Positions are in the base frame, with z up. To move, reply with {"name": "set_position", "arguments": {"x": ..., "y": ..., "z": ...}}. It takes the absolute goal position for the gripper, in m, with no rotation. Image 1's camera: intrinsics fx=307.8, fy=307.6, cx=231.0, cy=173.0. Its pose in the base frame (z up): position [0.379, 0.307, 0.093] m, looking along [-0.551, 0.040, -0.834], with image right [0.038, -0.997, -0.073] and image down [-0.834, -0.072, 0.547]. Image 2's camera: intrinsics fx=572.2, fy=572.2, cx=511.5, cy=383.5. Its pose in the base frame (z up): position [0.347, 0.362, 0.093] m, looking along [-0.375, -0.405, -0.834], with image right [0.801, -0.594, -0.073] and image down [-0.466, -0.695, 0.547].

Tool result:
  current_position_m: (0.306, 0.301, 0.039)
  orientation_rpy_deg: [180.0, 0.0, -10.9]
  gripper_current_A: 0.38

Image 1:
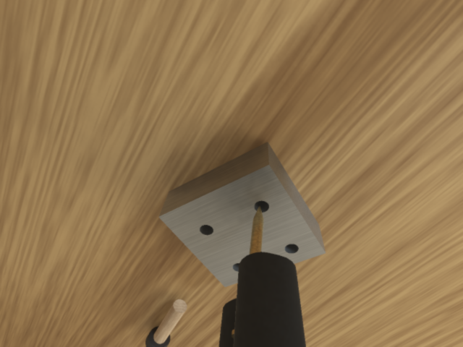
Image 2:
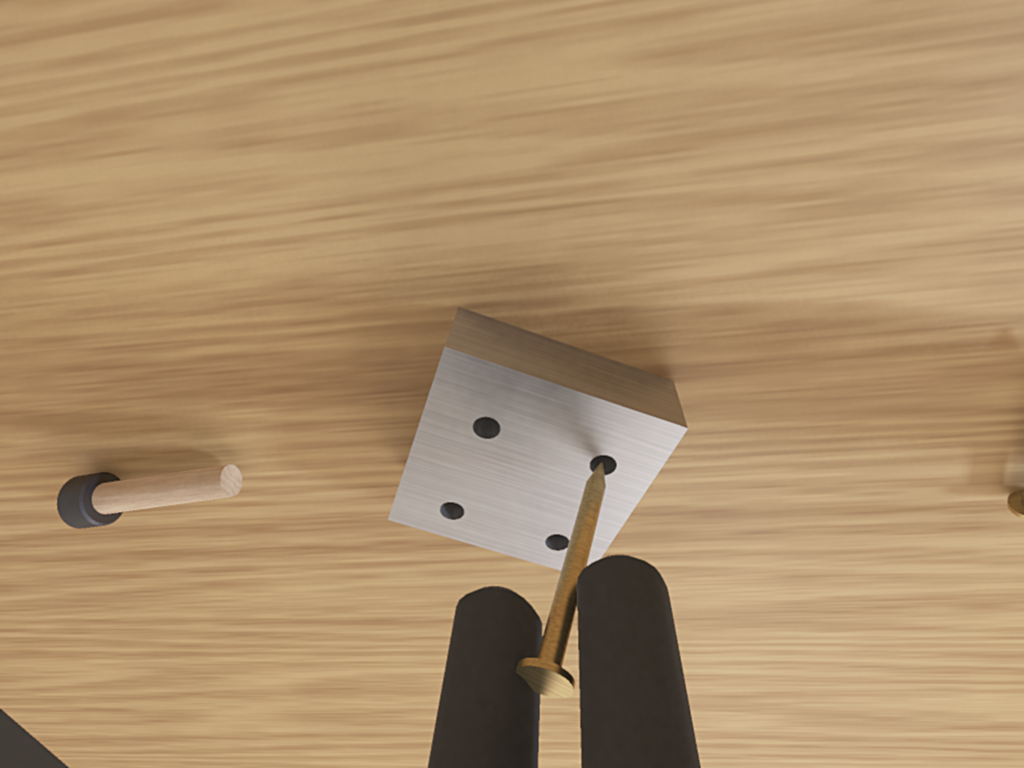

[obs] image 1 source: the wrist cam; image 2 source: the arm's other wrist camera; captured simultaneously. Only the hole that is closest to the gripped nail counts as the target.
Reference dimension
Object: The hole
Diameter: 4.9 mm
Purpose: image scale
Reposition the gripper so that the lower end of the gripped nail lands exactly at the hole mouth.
{"name": "set_position", "arguments": {"x": 0.306, "y": 0.300, "z": 0.039}}

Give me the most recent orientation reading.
[180.0, 0.0, -10.9]

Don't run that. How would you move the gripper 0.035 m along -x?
{"name": "set_position", "arguments": {"x": 0.271, "y": 0.301, "z": 0.039}}
